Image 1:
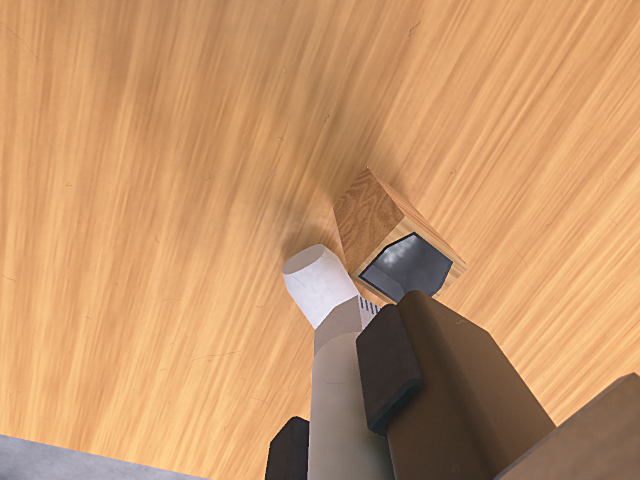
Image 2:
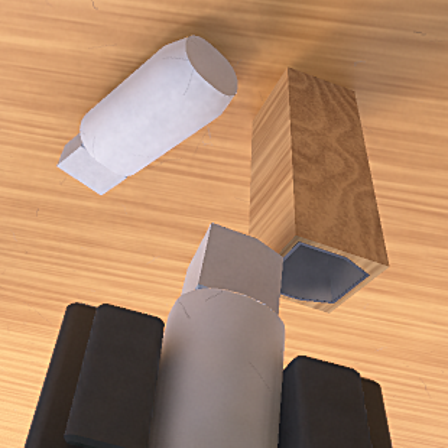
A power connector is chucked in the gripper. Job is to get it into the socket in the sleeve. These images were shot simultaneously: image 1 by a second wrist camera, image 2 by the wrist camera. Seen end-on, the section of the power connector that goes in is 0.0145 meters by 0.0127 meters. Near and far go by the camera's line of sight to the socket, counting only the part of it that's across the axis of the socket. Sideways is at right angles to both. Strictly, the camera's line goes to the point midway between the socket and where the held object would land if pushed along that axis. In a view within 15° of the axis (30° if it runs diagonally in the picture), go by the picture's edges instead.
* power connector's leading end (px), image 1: (359, 324)
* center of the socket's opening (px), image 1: (409, 272)
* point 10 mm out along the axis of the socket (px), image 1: (424, 298)
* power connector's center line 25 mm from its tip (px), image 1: (373, 437)
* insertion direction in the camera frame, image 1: [-0.05, -0.43, 0.90]
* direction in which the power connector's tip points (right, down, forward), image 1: [0.00, -0.50, 0.87]
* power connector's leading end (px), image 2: (235, 258)
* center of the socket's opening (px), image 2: (313, 277)
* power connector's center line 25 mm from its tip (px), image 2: (208, 417)
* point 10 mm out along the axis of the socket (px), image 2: (317, 333)
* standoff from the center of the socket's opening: 2.2 mm
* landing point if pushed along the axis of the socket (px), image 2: (235, 247)
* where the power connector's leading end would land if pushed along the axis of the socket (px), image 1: (358, 318)
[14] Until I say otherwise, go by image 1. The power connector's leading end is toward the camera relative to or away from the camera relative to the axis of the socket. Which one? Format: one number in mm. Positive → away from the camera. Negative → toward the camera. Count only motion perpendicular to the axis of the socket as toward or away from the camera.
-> 6.7
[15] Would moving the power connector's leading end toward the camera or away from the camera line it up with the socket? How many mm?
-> toward, 6.7 mm
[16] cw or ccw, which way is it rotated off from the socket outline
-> ccw
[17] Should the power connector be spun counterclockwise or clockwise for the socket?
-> Clockwise
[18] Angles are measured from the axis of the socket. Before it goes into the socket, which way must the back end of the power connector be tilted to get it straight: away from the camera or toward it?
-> The back end must be tilted 3° toward the camera.
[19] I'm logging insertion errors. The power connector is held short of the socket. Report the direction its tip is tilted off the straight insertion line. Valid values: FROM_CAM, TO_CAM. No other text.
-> TO_CAM
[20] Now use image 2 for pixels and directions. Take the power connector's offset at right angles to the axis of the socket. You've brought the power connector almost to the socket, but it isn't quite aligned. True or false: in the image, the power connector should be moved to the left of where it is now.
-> False
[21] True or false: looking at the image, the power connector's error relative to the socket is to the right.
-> False
